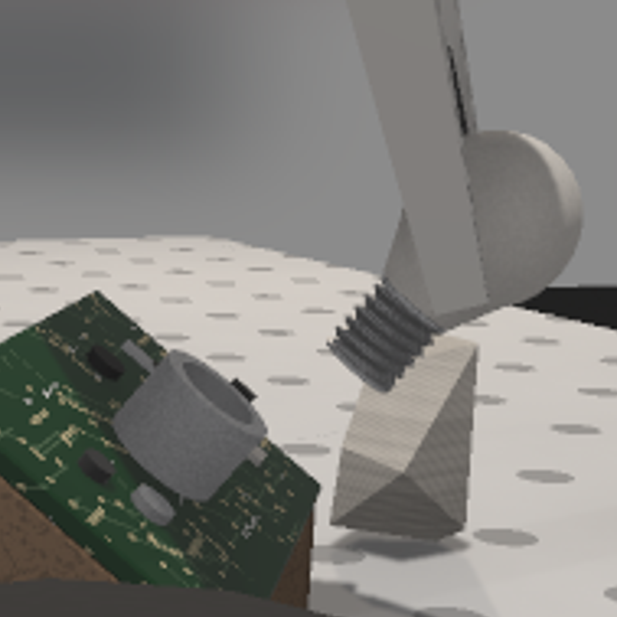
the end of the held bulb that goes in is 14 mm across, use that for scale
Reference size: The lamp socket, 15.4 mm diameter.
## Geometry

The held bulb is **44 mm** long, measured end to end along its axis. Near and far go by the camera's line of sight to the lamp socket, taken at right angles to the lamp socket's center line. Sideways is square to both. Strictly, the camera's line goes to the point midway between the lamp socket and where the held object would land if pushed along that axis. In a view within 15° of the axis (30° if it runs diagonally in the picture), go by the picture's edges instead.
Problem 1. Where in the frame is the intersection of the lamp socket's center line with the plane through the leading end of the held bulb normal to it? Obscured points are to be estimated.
(292, 308)

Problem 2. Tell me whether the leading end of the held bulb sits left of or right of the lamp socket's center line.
Right

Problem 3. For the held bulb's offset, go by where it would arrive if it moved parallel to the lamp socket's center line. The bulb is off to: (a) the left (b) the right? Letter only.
b

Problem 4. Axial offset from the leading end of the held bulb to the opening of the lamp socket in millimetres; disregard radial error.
18.5 mm

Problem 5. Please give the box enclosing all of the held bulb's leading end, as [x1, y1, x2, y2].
[324, 339, 386, 395]

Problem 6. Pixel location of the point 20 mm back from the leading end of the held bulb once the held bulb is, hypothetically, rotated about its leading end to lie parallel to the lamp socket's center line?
(442, 272)

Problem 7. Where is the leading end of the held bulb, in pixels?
(355, 367)

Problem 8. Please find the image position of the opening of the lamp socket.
(218, 392)

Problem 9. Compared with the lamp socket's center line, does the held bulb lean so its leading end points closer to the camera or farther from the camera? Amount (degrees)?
2.2° closer

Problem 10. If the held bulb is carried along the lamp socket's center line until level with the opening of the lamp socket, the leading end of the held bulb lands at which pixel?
(279, 450)

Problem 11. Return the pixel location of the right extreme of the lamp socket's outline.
(252, 423)
